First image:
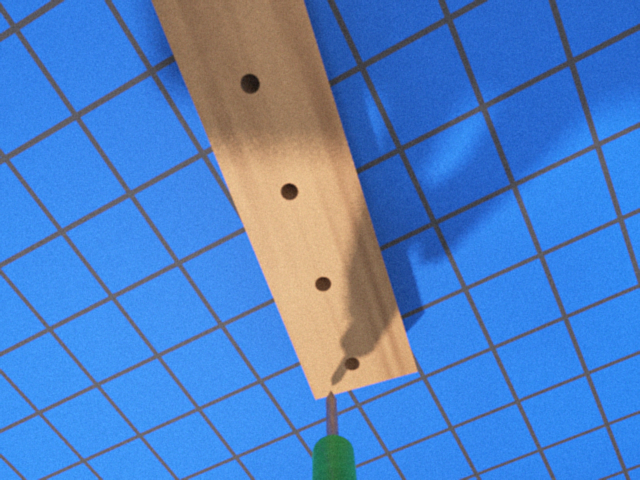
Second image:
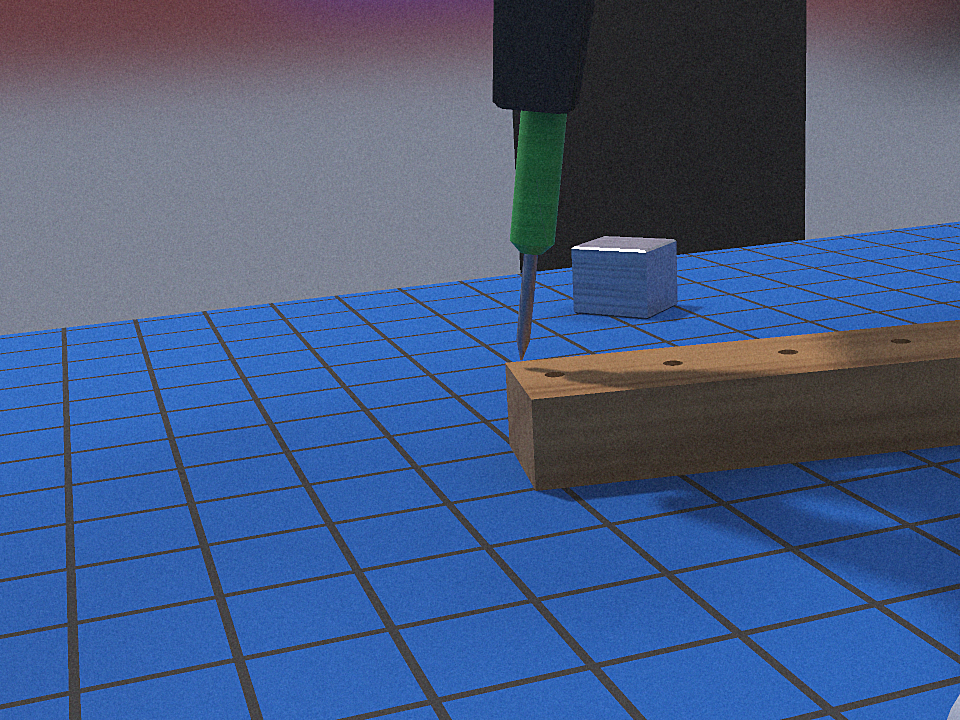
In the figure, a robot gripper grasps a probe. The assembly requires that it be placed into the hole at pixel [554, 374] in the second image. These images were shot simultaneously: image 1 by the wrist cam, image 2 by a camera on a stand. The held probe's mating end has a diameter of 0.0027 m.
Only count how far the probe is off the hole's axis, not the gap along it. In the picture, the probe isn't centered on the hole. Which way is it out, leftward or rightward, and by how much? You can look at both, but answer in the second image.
Leftward, 6.1 mm

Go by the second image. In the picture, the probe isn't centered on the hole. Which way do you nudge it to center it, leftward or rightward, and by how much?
Rightward, 6.1 mm

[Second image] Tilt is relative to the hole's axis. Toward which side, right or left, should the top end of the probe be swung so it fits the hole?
left

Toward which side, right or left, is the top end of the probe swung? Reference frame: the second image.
right

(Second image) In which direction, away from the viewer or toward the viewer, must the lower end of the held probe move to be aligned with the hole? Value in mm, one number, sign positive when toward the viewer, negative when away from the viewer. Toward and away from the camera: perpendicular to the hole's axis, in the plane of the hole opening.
6.0

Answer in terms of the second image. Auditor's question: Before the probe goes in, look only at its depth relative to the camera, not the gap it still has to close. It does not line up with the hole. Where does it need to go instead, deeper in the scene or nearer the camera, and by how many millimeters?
Nearer the camera, 6.0 mm

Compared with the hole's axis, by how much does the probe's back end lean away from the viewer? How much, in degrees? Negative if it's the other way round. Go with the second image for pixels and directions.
0
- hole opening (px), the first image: [352, 364]
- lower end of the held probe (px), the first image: [330, 391]
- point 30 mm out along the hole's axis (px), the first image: [363, 461]
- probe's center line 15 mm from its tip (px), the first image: [332, 428]
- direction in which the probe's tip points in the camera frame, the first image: [0.00, -0.23, 0.97]
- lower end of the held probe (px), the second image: [521, 360]
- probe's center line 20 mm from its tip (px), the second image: [530, 257]
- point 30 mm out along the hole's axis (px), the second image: [547, 213]
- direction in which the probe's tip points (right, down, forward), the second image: [-0.08, 0.96, 0.26]
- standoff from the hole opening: 1.4 mm
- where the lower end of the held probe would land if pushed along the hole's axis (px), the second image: [521, 367]
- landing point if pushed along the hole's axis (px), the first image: [330, 387]
